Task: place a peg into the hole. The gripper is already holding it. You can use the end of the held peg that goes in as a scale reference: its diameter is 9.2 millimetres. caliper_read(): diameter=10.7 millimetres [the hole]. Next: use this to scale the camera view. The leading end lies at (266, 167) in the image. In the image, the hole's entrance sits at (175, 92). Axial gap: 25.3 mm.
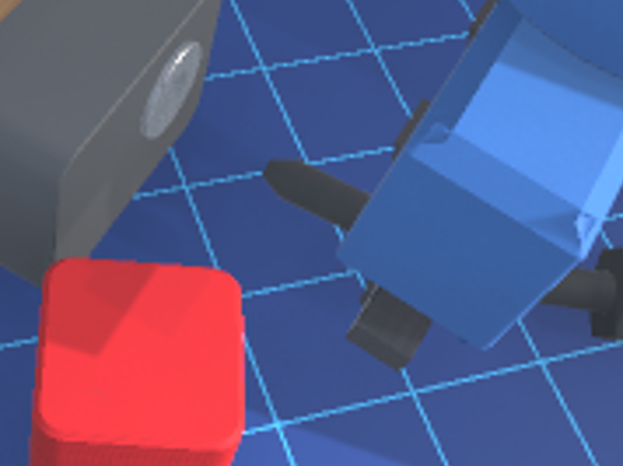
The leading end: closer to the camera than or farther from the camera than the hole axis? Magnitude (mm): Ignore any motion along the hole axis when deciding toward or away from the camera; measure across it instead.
Can't tell exactly from this view: probably between 9.0 mm closer and 5.0 mm farther. A closer look or another angle would help.
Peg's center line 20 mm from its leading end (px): (350, 208)
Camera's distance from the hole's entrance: 26.5 cm
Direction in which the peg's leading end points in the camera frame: [-0.88, -0.45, 0.18]
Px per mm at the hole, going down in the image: 4.6
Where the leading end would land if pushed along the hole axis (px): (165, 114)
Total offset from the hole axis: 5.5 mm
